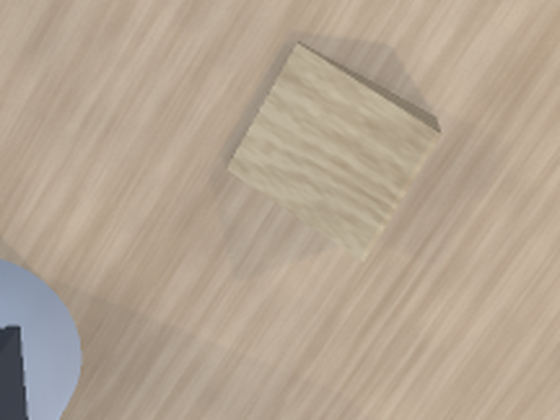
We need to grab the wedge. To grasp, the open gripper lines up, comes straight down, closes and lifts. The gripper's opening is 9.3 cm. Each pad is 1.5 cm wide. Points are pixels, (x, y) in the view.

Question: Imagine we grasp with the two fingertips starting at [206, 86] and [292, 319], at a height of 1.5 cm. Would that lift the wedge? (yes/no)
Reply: no
